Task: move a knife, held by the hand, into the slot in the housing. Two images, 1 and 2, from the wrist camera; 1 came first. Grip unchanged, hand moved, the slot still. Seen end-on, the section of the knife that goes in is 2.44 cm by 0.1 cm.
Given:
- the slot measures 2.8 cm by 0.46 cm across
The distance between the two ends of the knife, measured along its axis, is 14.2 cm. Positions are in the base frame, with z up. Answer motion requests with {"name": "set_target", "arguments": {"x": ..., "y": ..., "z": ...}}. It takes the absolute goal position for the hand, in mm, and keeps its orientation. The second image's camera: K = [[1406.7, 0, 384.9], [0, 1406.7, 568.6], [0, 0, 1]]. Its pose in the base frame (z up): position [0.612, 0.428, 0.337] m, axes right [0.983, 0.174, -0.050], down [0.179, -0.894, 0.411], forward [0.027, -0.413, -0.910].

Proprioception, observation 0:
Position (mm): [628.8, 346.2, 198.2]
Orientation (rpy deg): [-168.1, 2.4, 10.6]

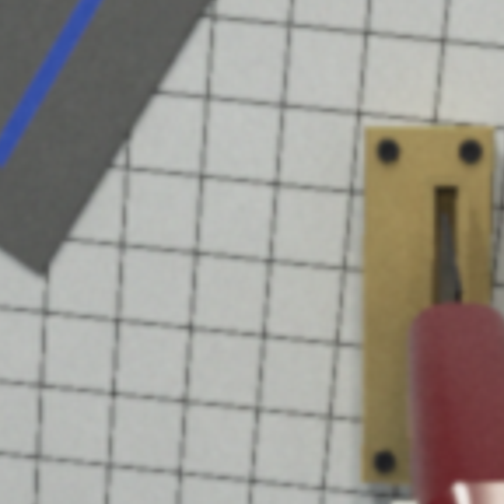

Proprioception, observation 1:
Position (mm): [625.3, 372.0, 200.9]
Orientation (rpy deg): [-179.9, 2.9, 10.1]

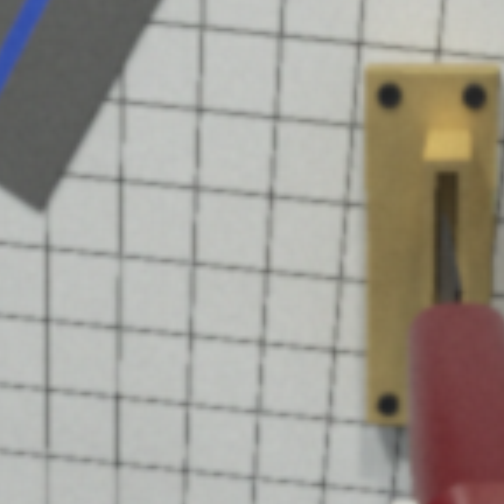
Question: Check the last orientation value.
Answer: [-179.9, 2.9, 10.1]

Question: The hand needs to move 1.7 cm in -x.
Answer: {"name": "set_target", "arguments": {"x": 608.3, "y": 372.0, "z": 200.9}}

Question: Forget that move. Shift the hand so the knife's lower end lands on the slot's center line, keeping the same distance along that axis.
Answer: {"name": "set_target", "arguments": {"x": 625.5, "y": 374.2, "z": 200.9}}

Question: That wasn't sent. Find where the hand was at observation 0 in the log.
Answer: [628.8, 346.2, 198.2]
